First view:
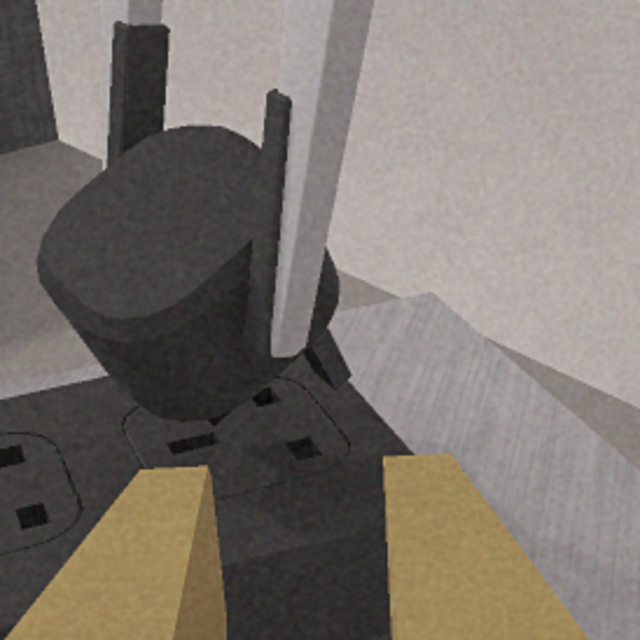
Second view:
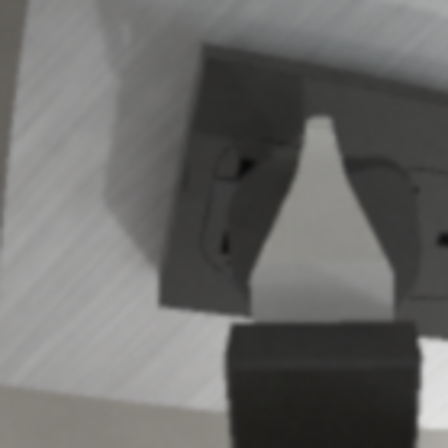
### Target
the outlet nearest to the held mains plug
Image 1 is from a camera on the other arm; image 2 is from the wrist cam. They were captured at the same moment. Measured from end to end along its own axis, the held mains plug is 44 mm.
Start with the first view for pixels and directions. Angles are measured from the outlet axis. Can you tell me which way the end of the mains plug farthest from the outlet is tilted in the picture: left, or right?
Left

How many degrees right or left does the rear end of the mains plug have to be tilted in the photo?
17° right.

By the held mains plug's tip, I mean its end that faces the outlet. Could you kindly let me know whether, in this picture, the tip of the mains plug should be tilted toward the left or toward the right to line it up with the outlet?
The tip should be tilted toward the left.

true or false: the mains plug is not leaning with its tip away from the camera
false

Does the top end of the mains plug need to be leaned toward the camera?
No

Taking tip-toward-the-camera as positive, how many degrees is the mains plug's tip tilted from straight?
-25 degrees

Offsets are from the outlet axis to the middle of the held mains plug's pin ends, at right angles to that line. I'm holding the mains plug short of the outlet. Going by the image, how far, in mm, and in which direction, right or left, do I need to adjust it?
5.2 mm, left

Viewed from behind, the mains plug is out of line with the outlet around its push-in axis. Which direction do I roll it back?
Clockwise

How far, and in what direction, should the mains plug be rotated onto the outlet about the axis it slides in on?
14 degrees clockwise

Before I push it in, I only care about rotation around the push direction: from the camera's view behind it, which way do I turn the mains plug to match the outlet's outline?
Clockwise

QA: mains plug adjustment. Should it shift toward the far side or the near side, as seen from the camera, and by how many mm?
Near side, 1.4 mm

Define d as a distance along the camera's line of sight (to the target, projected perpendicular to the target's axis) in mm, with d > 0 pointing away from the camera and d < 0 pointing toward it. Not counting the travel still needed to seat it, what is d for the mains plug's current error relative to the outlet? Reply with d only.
1.4
